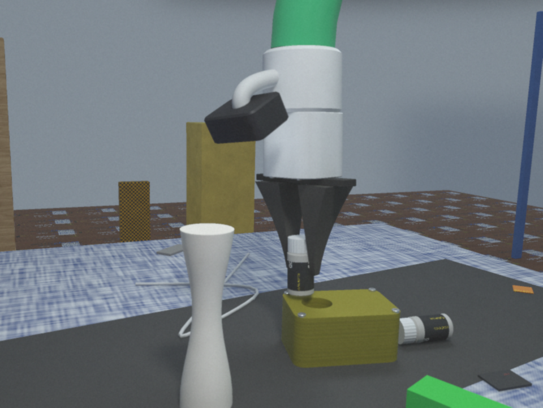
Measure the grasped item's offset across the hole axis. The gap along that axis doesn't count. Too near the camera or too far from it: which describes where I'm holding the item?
Too far from it.
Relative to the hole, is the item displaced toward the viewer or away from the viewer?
Away from the viewer
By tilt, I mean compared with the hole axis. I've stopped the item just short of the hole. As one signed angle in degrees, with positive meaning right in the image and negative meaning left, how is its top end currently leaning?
-2°
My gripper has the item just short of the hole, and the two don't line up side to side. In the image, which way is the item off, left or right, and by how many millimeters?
Left, 14.7 mm
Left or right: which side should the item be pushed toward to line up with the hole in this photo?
right
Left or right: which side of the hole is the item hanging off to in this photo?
left
